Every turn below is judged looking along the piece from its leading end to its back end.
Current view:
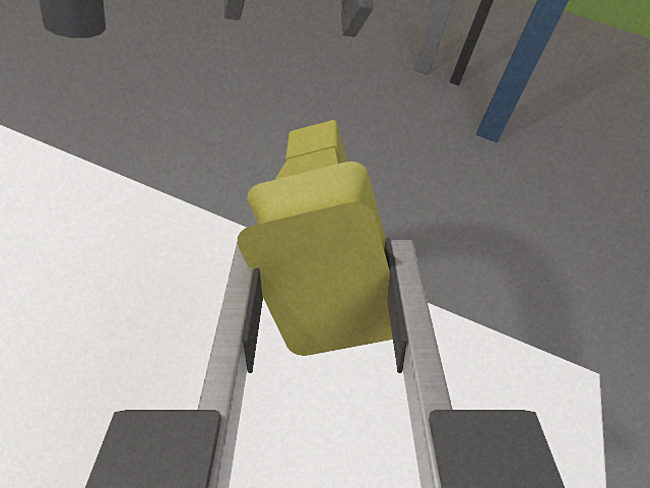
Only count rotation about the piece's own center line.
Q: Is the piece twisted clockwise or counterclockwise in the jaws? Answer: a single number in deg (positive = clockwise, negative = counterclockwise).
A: 16
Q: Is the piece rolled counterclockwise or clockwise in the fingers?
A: clockwise
